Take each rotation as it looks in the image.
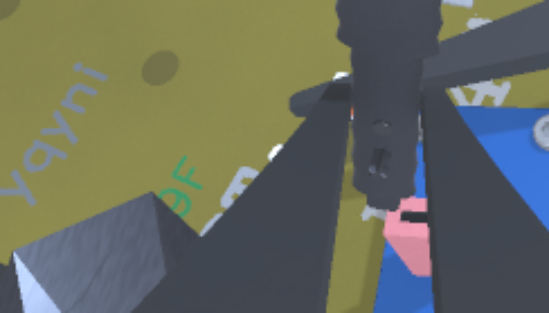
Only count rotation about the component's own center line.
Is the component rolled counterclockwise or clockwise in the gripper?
Clockwise
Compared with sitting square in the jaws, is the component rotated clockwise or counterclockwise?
Clockwise
